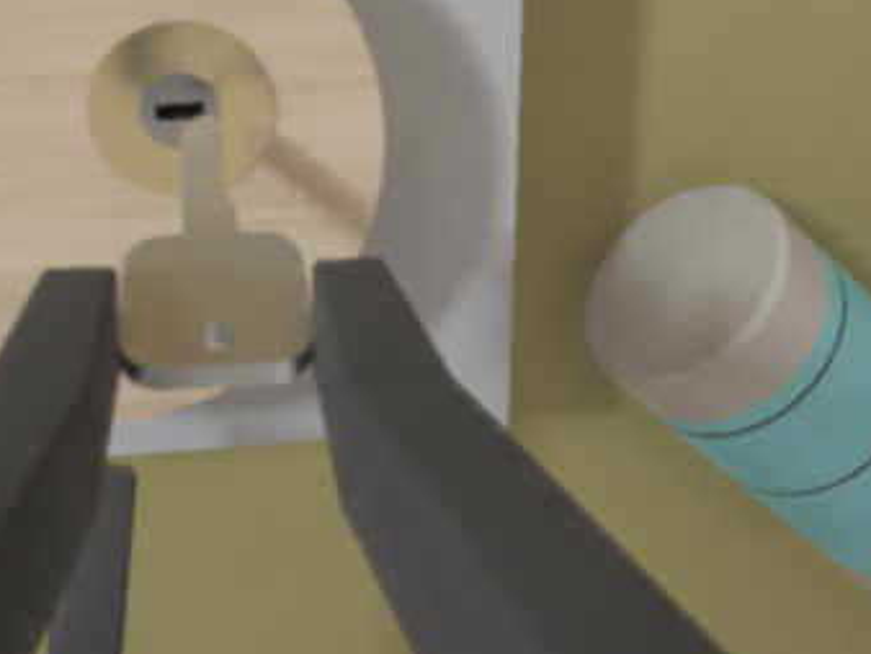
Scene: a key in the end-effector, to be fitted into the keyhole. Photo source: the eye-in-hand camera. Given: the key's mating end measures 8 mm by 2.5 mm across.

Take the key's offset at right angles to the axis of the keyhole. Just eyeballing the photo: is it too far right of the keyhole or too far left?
It's too far right.
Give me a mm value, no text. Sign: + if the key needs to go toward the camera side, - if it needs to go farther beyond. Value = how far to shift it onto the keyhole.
-1.5
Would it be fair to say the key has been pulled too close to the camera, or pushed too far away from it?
pulled
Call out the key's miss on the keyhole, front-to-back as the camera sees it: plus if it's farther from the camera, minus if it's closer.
-1.5 mm
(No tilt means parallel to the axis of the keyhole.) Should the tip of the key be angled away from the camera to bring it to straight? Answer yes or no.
yes
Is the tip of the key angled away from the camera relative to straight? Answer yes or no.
no
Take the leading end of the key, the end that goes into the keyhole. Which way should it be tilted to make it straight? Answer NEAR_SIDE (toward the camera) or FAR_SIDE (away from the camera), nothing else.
FAR_SIDE
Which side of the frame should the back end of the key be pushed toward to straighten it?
Left
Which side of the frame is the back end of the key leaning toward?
Right
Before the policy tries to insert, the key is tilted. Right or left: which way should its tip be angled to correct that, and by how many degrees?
Right, 2 degrees
